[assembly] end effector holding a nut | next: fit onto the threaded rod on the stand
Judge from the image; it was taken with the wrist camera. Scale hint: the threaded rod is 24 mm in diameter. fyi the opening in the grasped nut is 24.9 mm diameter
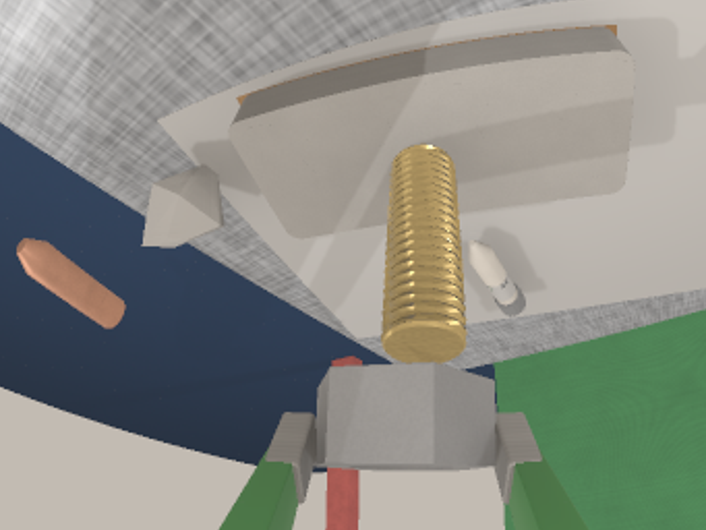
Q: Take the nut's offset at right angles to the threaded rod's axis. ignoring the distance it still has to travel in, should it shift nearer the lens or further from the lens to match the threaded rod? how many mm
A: further from the lens, 7.7 mm

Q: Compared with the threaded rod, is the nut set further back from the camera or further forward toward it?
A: Further forward

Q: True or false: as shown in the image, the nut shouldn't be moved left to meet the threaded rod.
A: True

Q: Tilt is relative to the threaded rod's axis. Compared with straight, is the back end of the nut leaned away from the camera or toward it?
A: Away from the camera
